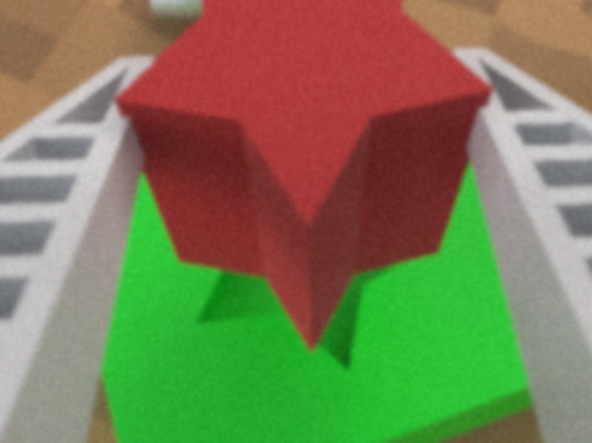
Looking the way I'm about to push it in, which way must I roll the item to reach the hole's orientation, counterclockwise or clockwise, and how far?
Counterclockwise, 17.4°.

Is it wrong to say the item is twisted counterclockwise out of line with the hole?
Yes

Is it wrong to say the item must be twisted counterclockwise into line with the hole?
No

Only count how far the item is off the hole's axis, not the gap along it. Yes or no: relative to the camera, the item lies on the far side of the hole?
No

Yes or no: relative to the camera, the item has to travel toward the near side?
No
